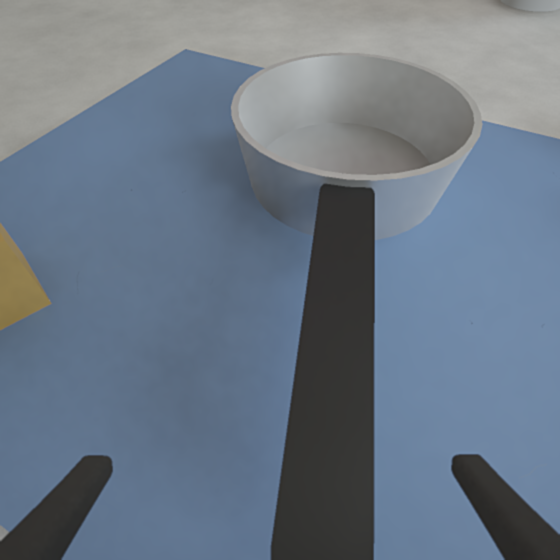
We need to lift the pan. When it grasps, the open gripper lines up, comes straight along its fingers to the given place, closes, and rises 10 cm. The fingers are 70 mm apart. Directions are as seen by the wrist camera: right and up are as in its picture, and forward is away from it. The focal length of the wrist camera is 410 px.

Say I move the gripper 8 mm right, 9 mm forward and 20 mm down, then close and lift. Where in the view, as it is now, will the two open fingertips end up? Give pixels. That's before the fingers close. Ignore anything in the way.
(165, 534) and (472, 533)

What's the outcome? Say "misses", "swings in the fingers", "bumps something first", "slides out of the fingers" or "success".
swings in the fingers

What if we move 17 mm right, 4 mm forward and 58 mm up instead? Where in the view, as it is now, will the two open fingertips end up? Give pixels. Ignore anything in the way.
(200, 191) and (523, 189)

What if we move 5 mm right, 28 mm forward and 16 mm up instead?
(172, 362) and (427, 361)

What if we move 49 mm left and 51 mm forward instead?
(27, 396) and (238, 395)

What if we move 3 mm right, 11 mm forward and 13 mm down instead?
(145, 501) and (445, 500)

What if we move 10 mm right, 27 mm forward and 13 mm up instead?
(188, 373) and (444, 372)
